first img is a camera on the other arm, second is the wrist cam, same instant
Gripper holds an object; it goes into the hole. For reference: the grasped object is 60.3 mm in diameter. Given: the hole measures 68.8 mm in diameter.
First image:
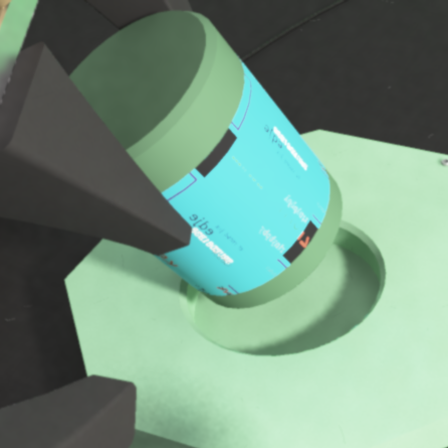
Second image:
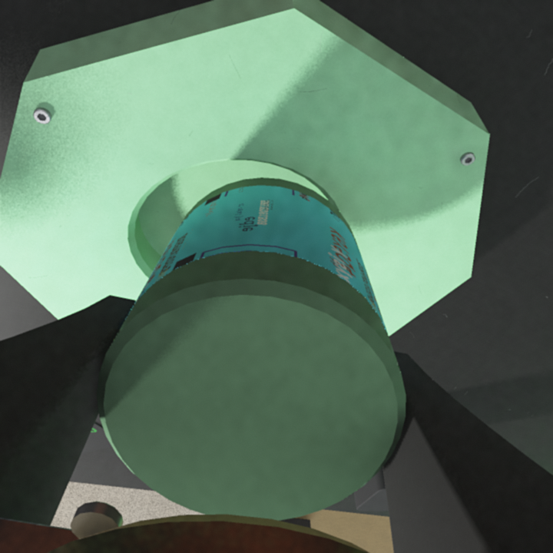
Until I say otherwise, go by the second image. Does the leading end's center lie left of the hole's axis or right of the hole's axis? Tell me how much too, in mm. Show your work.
Leading end at [265, 268], hole at [238, 246]
Gap along the axis ≈ 12.1 mm
Pushed straight in, it lands at [263, 240]
Its miss has a component of 25.4 px right
Scale that way ≈ 2.95 px/mm
Offset = 25.4 / 2.95 = 8.6 mm
Answer: Right, 8.6 mm
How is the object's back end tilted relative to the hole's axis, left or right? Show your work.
Leading end at [265, 268]
50 mm back along its center line: [256, 360]
If it were straight, that would be at [275, 415]
The difference has a component of 17.3 px left
At about 4.1 px/mm, that's 17.3 / 4.1 = 4.2 mm
Its back end leans asin(4.2 / 50) = 5° that way, so its leading end points right
Answer: Left
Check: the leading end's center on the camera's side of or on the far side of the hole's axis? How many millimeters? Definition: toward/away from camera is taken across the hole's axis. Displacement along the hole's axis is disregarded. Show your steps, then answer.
The second image: leading end at [265, 268], hole at [238, 246]
The first image: leading end at [269, 236], hole at [283, 277]
Let g be the gap along the axis, d the offset away from the second image's camera, and s the offset to the right in the second image
s ≈ 8.6 mm
In the second image it looks 7.2 mm out along the axis: 0.73 g + 0.68 d - 0.02 s = 7.2
In the first image it looks -1.4 mm across the axis (right is positive): 1.0 d + 0.07 s = -1.4
Solving: g = 12.0 mm, d = -2.0 mm
Answer: Camera's side, 2.0 mm
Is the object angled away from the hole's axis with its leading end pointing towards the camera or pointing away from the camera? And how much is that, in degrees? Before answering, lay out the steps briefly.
If it were straight, the object would be seen about 50° from end-on
It's seen about 25° from end-on
Its back end leans 50 - 25 = 25° towards the camera, so its leading end points away from the camera
Answer: Away, 25°
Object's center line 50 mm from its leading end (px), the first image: [172, 138]
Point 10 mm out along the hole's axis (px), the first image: [278, 256]
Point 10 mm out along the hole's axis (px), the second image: [238, 268]
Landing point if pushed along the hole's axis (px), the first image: [275, 262]
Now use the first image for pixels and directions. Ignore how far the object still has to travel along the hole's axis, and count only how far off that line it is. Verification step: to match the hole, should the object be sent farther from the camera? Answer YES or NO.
NO
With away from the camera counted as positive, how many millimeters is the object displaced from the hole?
8.8 mm
